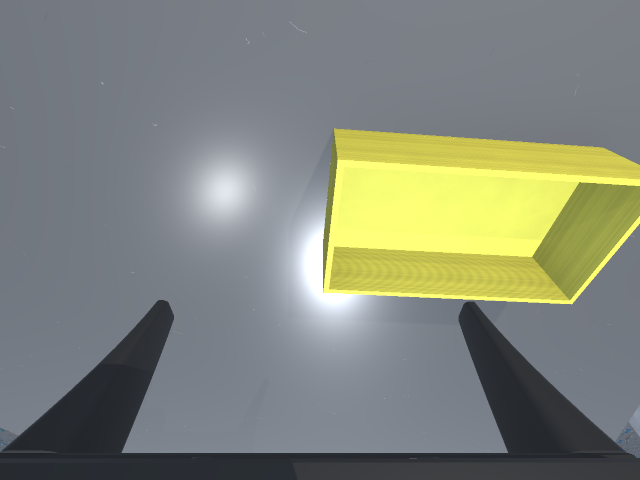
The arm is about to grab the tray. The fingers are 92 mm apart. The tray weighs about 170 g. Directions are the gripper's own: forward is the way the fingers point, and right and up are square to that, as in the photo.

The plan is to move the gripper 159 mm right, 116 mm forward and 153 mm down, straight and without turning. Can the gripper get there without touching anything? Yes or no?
Yes
